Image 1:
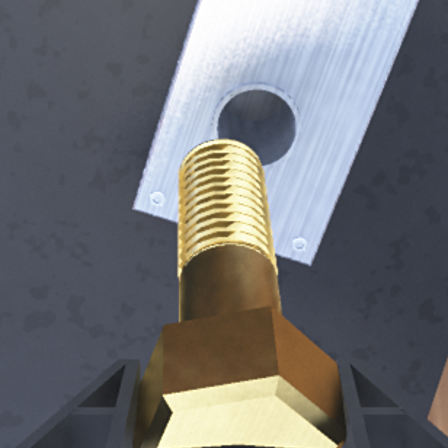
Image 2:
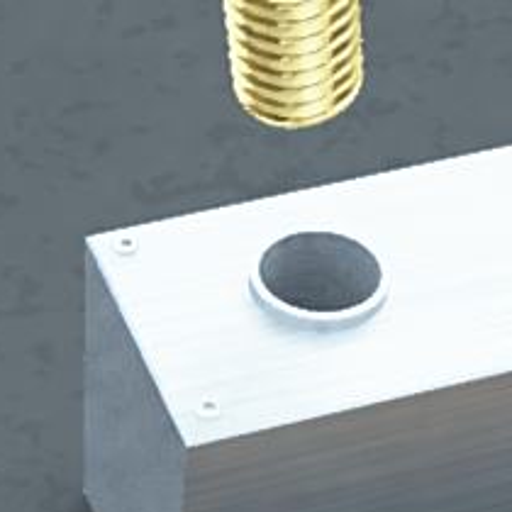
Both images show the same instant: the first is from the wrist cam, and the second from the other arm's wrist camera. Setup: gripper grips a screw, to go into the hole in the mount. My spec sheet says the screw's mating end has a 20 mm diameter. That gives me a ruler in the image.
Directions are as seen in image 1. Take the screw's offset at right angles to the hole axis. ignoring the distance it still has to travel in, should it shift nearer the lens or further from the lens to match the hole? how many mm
nearer the lens, 2 mm
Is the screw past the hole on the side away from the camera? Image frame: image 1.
Yes
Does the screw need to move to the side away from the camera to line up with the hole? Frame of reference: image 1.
No
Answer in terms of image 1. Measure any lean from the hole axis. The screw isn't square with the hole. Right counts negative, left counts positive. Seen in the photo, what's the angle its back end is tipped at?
-3°
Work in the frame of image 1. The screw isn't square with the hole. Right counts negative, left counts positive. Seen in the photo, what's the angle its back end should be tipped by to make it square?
3°
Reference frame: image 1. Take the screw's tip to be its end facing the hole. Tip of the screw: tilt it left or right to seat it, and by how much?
Right by 3°
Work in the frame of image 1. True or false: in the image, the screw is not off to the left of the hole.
False
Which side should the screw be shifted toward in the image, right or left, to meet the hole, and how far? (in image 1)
Right, 9 mm
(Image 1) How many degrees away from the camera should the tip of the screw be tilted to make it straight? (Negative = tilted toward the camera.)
15°
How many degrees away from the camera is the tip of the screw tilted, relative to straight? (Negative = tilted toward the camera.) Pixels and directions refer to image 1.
-15°
